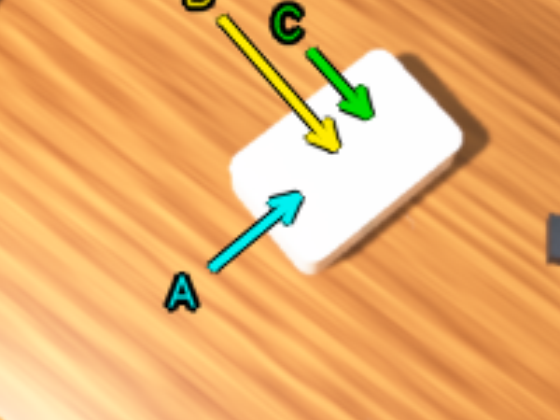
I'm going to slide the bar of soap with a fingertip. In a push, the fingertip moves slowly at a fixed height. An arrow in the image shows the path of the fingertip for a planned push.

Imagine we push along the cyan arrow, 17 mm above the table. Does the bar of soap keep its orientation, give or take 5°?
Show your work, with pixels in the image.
The push goes from [213, 266] to [296, 197].
In the image, it goes mostly right.
The center of mass is at [345, 161]. Projected to the push's height, it's at [346, 156].
The push's line passes through the center of mass.
Pushing right, through the center of mass, slides it with almost no turn.
Answer: Yes
